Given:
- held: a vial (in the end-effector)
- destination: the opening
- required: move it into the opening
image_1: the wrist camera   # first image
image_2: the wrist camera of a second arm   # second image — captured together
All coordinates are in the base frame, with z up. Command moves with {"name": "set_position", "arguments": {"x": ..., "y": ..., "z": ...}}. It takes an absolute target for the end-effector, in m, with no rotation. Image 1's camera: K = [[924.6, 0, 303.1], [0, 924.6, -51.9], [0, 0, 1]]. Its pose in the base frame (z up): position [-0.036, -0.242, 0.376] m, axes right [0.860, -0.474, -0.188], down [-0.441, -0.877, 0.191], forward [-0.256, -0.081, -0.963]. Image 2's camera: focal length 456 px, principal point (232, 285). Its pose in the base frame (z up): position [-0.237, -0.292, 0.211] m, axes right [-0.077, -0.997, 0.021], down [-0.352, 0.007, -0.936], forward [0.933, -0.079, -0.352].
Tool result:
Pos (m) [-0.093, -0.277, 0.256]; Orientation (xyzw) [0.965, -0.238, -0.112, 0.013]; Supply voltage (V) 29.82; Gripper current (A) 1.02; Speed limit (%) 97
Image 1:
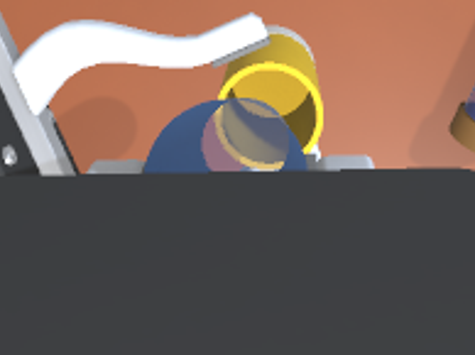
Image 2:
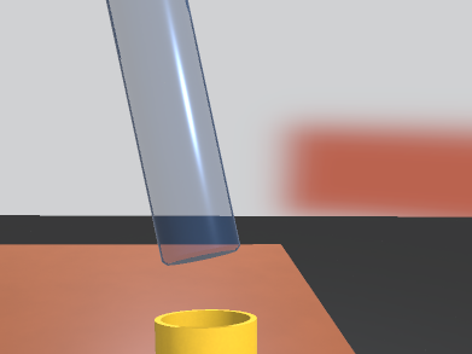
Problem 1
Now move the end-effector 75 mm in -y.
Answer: {"name": "set_position", "arguments": {"x": -0.093, "y": -0.352, "z": 0.256}}
